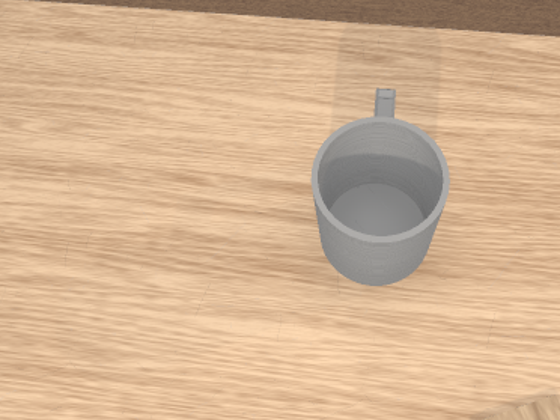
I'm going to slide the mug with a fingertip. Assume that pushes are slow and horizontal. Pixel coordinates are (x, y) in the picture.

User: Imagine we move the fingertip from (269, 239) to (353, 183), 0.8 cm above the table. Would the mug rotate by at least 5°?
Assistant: Yes.
